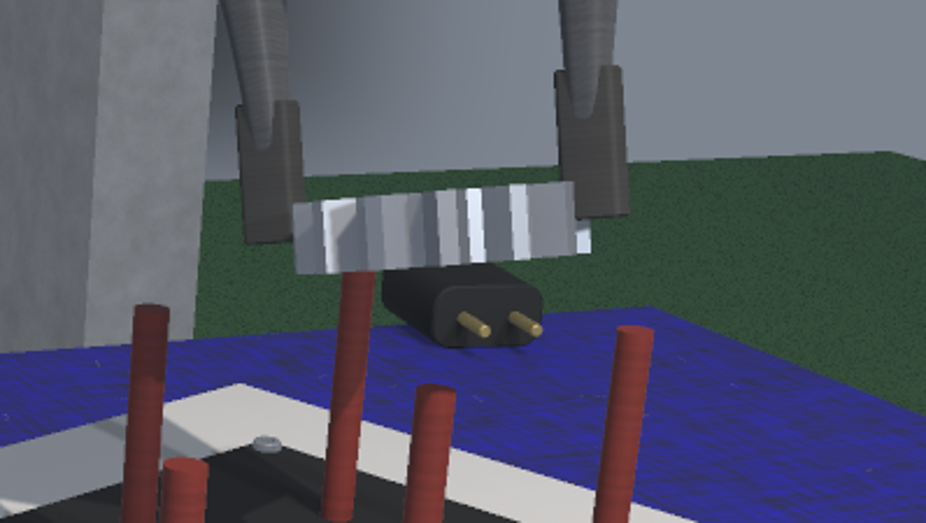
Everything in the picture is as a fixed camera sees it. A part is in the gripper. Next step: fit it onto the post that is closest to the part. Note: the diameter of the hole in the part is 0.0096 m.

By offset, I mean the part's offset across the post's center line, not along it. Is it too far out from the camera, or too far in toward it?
Too far in toward the camera, 3.7 mm.
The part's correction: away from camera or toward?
Away from the camera.
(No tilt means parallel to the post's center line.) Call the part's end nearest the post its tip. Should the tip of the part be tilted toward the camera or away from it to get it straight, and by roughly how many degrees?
Away from the camera, 12°
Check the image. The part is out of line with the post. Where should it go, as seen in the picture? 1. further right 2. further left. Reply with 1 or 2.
1
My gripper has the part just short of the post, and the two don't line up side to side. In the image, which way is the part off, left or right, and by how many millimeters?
Left, 1.3 mm
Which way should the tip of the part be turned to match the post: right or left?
Left
